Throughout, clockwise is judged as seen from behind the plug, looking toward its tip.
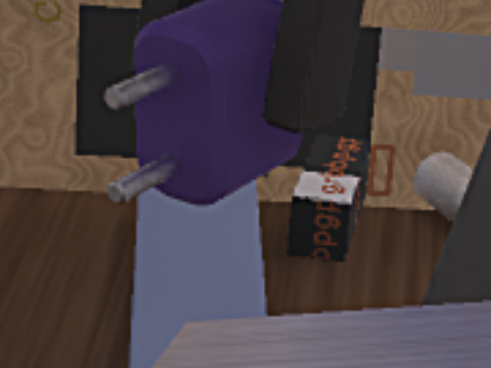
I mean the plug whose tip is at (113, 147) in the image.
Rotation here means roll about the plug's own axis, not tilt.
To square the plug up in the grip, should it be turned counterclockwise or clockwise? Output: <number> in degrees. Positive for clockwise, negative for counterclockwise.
-5
